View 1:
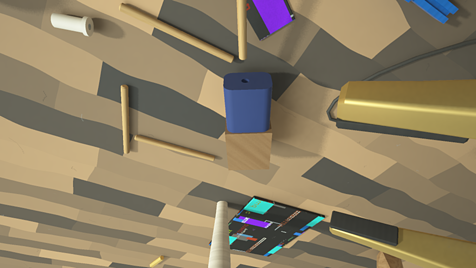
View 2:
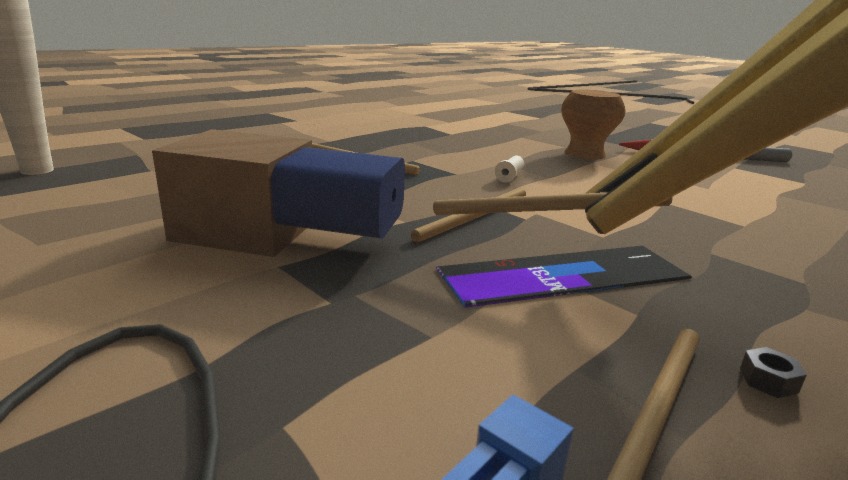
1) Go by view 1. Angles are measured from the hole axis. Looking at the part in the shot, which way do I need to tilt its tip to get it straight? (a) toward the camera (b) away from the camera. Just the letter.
a
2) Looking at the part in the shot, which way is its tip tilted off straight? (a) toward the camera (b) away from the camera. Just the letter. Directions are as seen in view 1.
b
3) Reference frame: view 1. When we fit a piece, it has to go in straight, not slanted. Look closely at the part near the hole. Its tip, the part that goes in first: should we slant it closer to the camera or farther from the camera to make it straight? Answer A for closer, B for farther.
A
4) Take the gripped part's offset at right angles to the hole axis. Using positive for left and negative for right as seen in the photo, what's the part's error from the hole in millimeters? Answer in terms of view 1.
+0.9 mm
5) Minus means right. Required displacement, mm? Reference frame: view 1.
-0.9 mm
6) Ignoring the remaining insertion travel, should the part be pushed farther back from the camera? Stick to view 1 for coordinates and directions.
No.
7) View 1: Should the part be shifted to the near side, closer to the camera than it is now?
Yes
